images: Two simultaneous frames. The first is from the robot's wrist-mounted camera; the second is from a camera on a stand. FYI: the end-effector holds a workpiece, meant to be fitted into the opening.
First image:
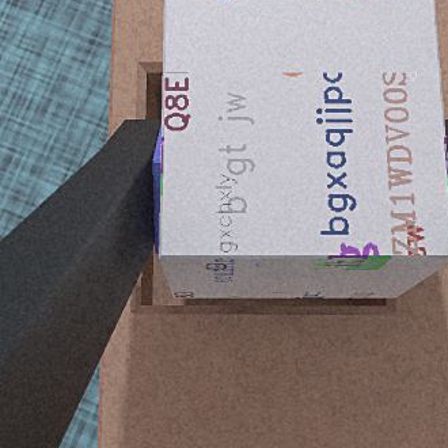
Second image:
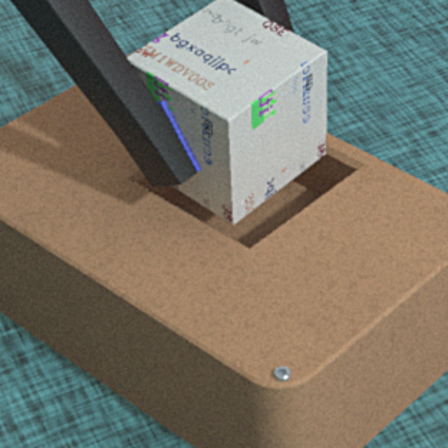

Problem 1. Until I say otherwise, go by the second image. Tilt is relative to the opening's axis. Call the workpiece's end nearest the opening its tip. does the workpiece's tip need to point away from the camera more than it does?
no

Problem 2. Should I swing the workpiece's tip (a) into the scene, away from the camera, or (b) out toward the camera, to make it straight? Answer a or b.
b

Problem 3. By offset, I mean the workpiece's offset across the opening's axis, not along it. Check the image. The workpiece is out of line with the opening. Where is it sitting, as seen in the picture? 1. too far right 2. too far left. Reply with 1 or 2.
2
